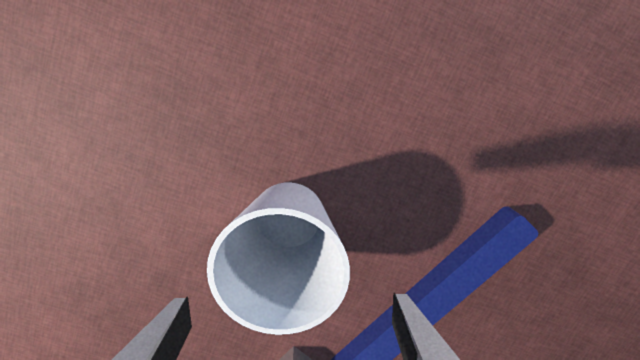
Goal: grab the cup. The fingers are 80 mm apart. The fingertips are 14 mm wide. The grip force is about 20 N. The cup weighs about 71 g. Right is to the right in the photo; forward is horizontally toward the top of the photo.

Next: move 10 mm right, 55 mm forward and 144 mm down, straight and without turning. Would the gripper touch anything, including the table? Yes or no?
No

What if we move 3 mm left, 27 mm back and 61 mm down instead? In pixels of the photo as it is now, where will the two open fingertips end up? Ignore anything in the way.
(224, 284) and (363, 281)
